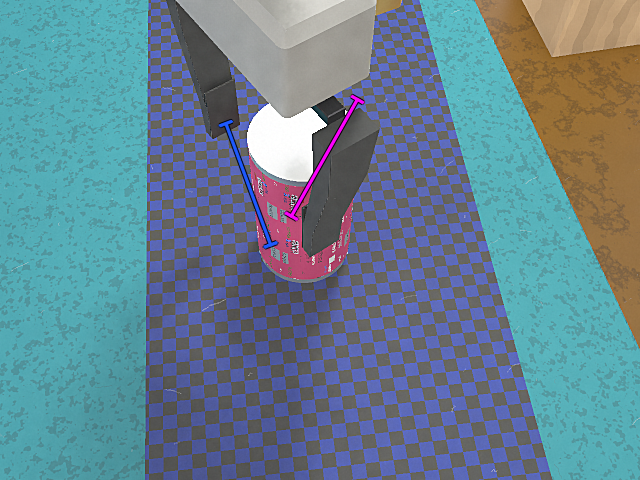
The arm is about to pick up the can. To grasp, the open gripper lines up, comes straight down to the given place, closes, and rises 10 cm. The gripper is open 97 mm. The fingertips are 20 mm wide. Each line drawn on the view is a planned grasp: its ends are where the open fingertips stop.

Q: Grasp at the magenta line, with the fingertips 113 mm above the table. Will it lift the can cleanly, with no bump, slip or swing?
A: Yes
